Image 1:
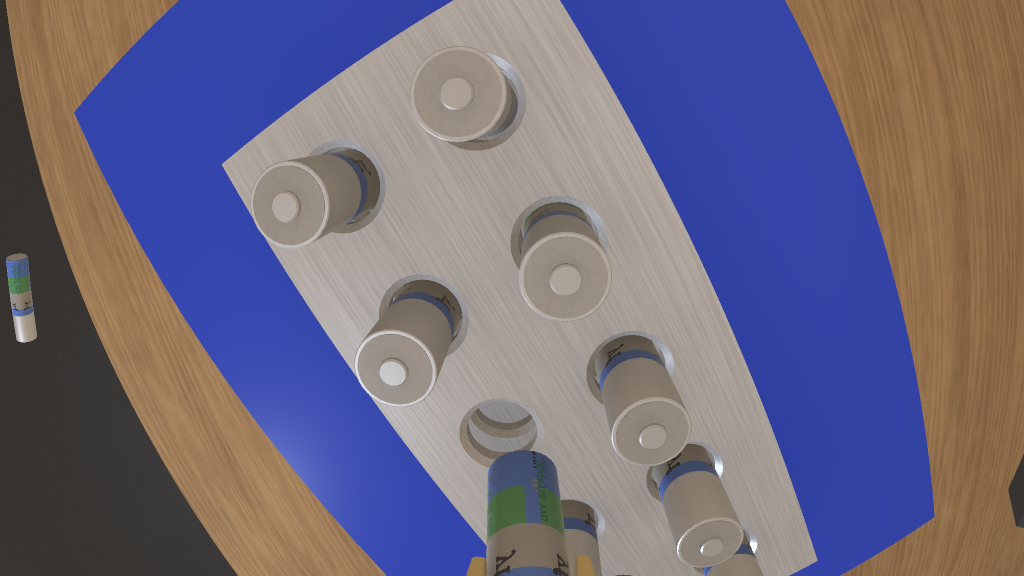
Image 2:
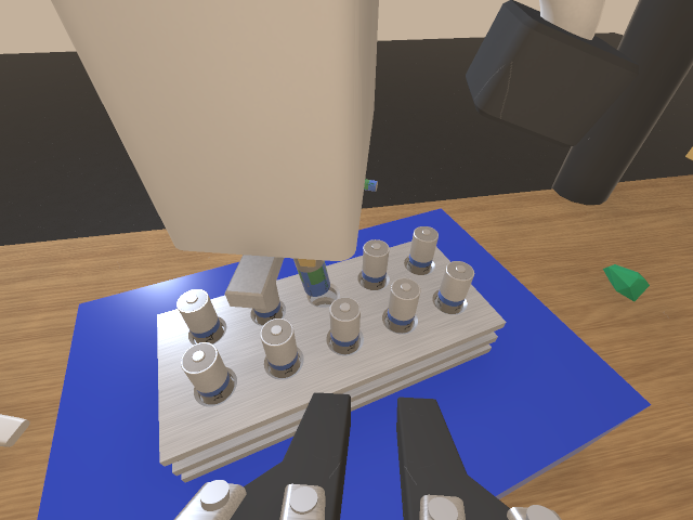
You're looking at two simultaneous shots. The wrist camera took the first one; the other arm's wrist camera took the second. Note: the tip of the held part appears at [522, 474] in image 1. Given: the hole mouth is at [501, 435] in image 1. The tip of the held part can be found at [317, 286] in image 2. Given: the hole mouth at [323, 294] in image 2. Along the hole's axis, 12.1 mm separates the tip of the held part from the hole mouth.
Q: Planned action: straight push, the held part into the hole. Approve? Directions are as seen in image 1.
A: No. Swing the held part's tail end 4° to the left and 7° toward the viewer, pivoting on its tip. Shift the held part 5.1 mm to the left and 1.6 mm toward the viewer. Then slide it straight in.
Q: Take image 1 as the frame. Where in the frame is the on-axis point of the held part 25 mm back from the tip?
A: [528, 571]
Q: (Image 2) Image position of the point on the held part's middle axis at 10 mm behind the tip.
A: [313, 274]
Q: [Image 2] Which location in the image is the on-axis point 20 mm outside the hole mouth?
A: [321, 270]
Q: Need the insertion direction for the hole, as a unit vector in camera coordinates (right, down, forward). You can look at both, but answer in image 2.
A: [-0.01, 0.72, 0.69]
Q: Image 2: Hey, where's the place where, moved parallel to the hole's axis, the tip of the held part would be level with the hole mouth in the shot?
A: [318, 300]
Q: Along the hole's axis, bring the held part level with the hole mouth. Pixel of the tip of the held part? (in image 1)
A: [523, 443]
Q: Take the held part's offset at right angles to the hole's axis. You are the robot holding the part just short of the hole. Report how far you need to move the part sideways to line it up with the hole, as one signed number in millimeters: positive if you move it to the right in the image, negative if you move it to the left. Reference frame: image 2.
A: +3.0 mm
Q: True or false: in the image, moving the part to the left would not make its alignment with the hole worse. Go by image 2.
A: False
